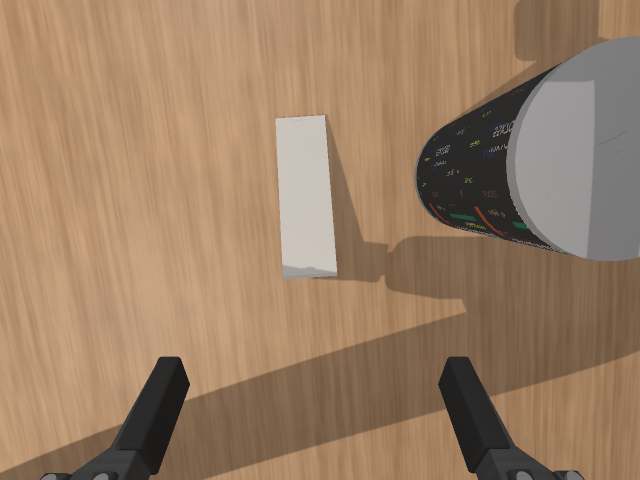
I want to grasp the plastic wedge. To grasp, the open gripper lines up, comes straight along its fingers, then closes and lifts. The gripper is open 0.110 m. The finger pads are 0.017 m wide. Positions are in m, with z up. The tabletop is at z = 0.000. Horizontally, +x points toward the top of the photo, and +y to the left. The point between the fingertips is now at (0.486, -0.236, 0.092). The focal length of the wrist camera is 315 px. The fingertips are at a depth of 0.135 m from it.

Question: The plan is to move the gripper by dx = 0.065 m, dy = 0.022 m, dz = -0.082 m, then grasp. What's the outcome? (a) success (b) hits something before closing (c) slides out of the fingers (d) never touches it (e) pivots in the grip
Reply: a

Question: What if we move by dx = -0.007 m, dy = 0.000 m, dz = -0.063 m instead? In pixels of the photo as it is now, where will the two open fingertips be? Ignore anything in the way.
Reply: (227, 325) and (401, 325)

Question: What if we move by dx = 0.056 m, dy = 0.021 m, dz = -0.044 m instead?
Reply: (174, 230) and (377, 231)
